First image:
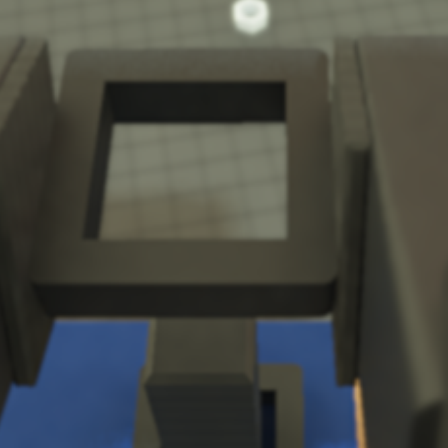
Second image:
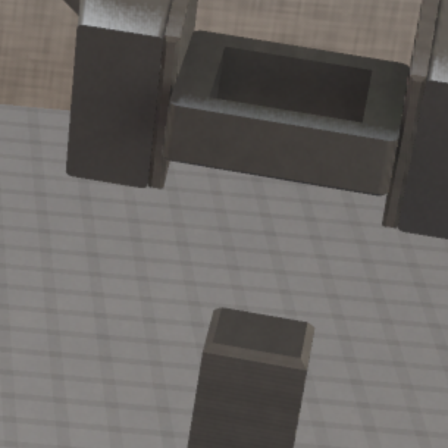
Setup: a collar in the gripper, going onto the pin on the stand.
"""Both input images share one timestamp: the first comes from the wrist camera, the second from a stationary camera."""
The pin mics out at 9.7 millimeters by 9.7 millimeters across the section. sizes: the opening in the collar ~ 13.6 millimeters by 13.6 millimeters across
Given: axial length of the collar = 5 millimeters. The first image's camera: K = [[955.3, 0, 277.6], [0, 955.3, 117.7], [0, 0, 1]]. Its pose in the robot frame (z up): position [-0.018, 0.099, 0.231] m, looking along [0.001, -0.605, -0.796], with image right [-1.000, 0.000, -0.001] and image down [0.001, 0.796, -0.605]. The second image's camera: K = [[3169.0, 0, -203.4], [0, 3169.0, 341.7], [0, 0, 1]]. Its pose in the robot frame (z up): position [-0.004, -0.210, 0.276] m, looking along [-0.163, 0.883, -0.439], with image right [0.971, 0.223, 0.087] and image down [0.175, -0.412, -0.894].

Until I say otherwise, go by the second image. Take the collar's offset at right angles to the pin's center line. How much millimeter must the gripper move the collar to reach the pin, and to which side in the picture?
1 mm to the right

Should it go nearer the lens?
No

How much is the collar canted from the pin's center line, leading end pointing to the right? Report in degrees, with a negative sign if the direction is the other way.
0
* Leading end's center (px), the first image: (195, 196)
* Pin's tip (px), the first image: (200, 329)
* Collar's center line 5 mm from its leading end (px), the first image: (190, 158)
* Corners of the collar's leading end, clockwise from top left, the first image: (78, 92), (325, 91), (334, 320), (41, 320)
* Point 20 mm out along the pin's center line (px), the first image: (182, 213)
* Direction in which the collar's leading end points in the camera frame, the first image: [0.00, 0.61, 0.79]
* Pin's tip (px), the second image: (260, 332)
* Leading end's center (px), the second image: (282, 138)
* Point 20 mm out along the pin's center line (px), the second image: (293, 135)
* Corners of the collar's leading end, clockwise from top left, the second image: (185, 82), (400, 117), (387, 199), (159, 160)
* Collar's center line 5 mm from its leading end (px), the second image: (291, 87)
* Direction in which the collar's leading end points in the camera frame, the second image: [-0.09, 0.89, 0.44]
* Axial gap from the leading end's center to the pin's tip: 20 mm
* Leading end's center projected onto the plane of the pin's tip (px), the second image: (249, 337)
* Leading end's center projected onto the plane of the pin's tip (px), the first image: (211, 314)

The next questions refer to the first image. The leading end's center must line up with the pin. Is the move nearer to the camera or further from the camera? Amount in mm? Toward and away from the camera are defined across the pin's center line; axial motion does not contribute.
Nearer, 1 mm

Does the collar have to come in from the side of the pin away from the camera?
Yes

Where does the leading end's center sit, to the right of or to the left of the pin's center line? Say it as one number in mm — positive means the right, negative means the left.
1

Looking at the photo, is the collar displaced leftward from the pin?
No
